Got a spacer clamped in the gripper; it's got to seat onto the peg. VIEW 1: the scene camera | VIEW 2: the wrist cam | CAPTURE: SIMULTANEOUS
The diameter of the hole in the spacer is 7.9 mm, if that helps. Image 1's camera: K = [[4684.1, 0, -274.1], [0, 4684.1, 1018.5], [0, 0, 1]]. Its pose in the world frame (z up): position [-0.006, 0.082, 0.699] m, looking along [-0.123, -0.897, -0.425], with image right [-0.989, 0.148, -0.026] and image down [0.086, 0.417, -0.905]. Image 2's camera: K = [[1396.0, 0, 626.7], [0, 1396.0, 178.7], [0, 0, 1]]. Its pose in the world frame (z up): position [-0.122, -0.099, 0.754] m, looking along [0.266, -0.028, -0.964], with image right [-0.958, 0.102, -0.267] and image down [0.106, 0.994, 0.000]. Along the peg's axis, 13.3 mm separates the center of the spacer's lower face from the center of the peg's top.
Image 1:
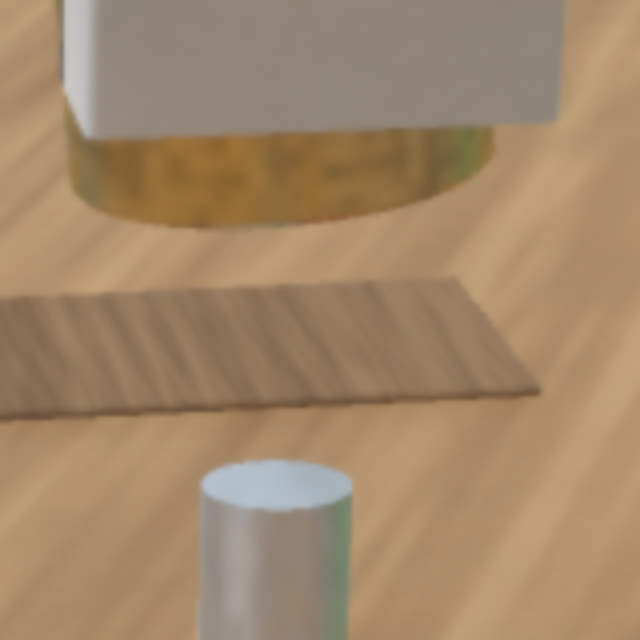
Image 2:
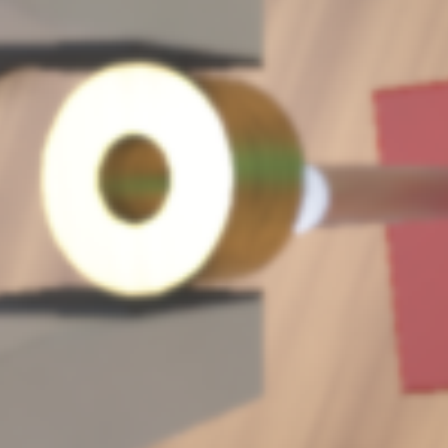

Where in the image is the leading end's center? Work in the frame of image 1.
[281, 170]

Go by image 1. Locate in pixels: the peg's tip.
[276, 484]

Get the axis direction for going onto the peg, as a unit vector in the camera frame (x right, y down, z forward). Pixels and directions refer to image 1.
[0.03, 0.90, 0.42]

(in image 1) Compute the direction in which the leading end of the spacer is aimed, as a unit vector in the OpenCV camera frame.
[0.11, 0.90, 0.42]

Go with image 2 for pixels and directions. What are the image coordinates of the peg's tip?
[296, 196]

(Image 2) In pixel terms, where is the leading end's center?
[221, 179]

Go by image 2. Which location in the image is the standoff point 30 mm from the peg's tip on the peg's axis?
[98, 201]

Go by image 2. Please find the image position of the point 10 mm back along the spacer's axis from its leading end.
[143, 179]

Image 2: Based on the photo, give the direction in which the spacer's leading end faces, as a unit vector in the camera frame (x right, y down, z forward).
[0.35, 0.00, 0.94]

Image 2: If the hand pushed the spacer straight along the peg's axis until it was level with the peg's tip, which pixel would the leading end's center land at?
[297, 179]

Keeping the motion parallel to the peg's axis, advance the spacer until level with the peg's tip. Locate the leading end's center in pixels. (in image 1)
[273, 472]

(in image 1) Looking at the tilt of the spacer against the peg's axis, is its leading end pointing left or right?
right

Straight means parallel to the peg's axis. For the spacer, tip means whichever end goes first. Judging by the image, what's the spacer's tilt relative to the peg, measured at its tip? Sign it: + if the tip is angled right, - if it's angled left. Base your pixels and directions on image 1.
5°

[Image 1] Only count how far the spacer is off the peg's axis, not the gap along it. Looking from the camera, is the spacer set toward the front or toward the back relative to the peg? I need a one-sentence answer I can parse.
It is set toward the back.

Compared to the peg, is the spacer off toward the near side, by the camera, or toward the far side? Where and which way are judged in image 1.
Toward the far side, 1.6 mm.

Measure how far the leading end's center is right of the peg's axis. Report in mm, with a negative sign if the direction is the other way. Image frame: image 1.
-0.1

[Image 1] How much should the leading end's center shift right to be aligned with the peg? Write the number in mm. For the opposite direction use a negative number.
+0.1

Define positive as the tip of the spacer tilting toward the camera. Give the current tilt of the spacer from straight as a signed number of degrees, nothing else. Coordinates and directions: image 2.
5

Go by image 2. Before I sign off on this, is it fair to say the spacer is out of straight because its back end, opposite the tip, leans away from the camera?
Yes
